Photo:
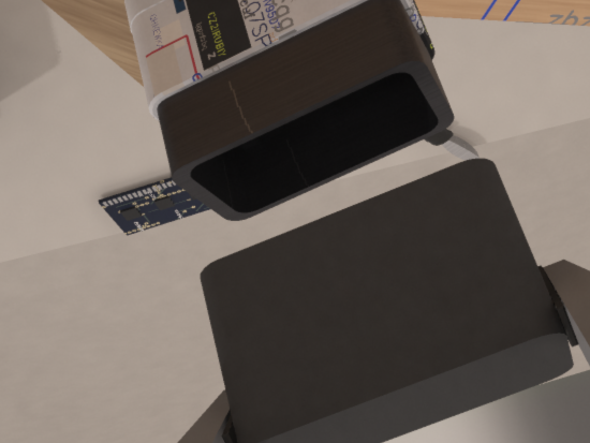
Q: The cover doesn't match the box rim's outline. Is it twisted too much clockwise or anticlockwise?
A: clockwise
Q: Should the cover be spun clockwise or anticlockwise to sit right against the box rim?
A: anticlockwise
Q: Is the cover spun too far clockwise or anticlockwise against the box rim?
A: clockwise
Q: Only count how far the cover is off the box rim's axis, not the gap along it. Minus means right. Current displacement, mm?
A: -2.4 mm
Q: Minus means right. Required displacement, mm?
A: 2.4 mm
